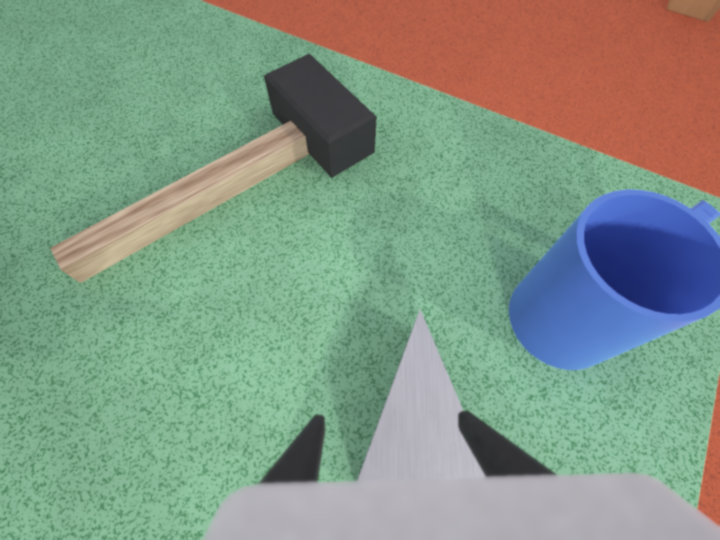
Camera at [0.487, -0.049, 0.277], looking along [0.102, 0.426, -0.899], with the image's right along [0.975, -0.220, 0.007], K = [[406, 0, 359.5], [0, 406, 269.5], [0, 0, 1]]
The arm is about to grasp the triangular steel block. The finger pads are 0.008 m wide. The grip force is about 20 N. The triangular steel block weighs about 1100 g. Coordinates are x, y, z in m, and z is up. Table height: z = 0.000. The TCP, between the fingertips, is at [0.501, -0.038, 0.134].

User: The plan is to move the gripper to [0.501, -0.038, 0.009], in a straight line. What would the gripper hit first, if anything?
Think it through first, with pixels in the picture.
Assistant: Path of the gripper's tip: [391, 422] to [375, 443]
Height above the table: 0.134 m to 0.009 m
After 0.096 m, a finger hits the triangular steel block at [420, 444].
Answer: The triangular steel block

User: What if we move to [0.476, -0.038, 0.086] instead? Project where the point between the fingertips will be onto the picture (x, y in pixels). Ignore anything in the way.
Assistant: [325, 447]

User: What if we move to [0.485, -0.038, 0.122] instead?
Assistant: [344, 436]
